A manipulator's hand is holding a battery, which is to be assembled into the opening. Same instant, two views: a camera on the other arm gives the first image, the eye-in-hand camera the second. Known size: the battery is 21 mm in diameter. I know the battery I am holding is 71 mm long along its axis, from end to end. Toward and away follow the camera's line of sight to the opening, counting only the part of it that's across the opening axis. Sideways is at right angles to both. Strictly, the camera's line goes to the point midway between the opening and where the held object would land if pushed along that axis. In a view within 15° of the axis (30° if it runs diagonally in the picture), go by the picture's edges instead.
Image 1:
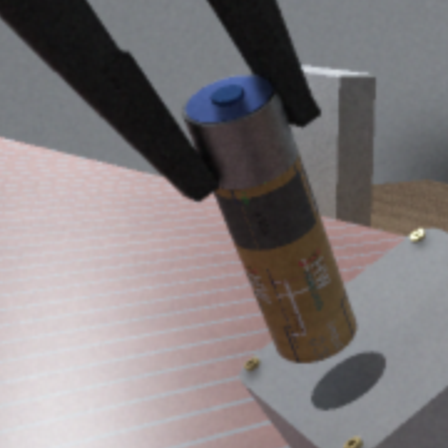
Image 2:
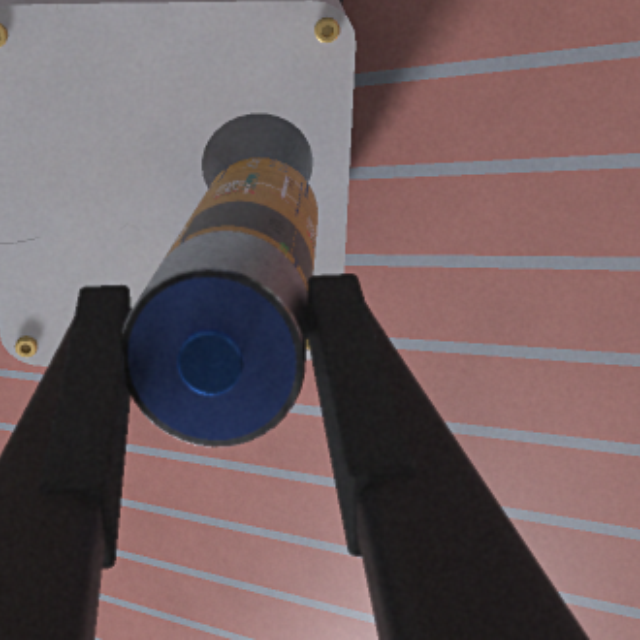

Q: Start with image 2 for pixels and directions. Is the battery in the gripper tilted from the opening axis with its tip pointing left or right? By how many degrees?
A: Right, 6°
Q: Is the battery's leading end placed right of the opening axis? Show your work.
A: Tip at (260, 213), opening at (257, 164)
Gap along the axis ≈ 14.0 mm
Pushed straight in, it lands at (255, 179)
Its miss has a component of 3.6 px left
Scale that way ≈ 5.13 px/mm
Offset = 3.6 / 5.13 = 0.7 mm
=> No
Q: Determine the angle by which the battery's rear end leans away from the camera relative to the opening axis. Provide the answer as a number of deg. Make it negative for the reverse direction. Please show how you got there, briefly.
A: Tip at (260, 213)
50 mm back along its center line: (230, 302)
If it were straight, that would be at (284, 392)
The difference has a component of 86.0 px toward the camera
At about 6.22 px/mm, that's 86.0 / 6.22 = 13.8 mm
Its rear end leans asin(13.8 / 50) = 16° that way, so its tip points away from the camera
=> -16
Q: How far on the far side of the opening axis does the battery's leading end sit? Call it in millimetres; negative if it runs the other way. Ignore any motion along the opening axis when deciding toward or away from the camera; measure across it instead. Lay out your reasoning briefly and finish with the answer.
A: Image 2: tip at (260, 213), opening at (257, 164)
Image 1: tip at (316, 335), opening at (348, 380)
Let g be the gap along the axis, d the offset away from image 2's camera, and s the offset to the right in image 2
s ≈ -0.7 mm
In image 2 it looks 9.0 mm out along the axis: 0.44 g + 0.9 d = 9.0
In image 1 it looks 13.8 mm out along the axis: 0.88 g + 0.45 d - 0.14 s = 13.8
Solving: g = 13.9 mm, d = 3.2 mm
=> 3.2
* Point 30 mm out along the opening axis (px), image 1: (287, 290)
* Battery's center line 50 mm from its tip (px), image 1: (256, 173)
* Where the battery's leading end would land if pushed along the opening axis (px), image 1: (344, 375)
